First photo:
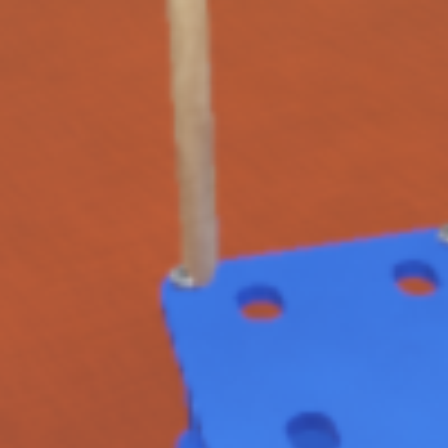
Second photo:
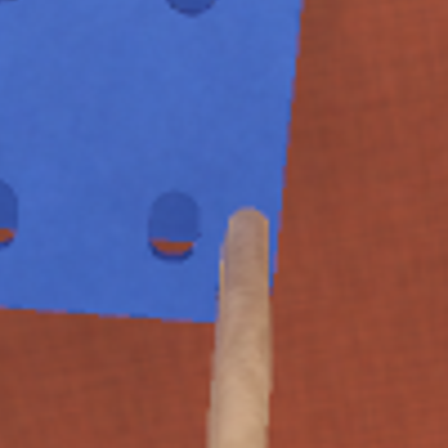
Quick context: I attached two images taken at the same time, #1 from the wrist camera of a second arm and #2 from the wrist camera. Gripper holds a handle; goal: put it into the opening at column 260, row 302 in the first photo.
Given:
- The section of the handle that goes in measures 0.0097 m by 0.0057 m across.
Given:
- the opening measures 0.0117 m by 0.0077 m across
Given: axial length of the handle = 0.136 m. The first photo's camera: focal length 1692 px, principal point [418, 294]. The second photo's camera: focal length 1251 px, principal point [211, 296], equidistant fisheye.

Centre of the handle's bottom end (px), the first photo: [201, 277]
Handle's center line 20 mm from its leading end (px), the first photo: [195, 168]
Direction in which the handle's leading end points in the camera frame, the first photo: [-0.02, 0.86, 0.51]
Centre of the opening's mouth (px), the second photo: [173, 227]
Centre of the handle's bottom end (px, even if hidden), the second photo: [245, 229]
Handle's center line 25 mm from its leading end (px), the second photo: [242, 303]
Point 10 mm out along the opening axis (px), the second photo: [171, 251]
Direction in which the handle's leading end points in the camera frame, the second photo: [0.04, -0.42, 0.90]
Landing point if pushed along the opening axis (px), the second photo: [243, 207]
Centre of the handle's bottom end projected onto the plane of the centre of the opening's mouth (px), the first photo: [205, 324]

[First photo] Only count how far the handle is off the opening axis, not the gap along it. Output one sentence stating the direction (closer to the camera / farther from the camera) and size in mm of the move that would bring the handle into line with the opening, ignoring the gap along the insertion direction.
Move it 5.5 mm farther from the camera.

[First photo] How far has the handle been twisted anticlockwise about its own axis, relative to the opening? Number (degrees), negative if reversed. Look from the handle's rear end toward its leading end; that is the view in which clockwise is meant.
-9

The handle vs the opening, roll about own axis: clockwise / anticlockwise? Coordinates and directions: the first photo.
Clockwise

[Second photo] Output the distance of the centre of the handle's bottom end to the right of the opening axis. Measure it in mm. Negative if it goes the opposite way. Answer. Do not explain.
10.6
